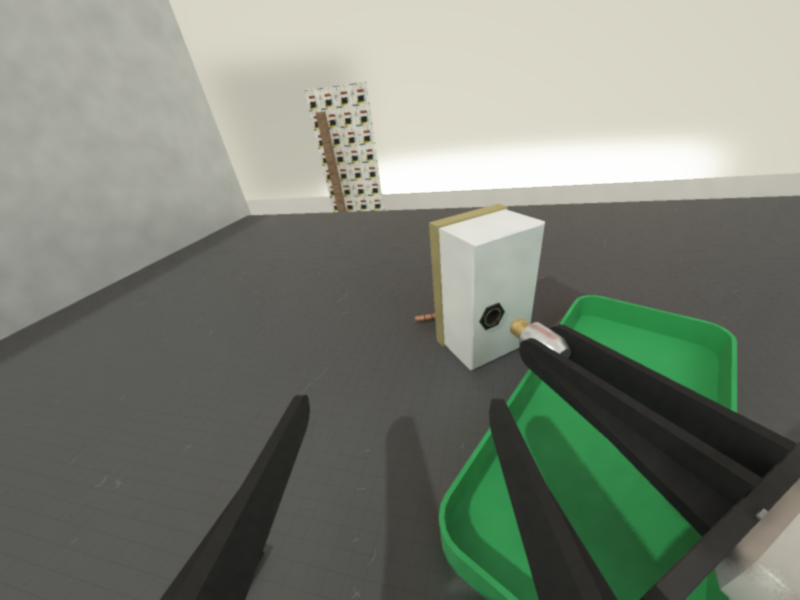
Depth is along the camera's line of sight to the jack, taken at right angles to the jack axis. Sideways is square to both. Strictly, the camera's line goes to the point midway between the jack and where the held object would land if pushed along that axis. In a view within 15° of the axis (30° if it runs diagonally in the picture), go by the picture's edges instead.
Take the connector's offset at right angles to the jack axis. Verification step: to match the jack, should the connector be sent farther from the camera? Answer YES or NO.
YES

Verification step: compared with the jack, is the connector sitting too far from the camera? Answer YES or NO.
NO

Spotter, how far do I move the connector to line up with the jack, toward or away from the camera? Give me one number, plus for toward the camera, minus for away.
-5 mm

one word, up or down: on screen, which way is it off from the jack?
up
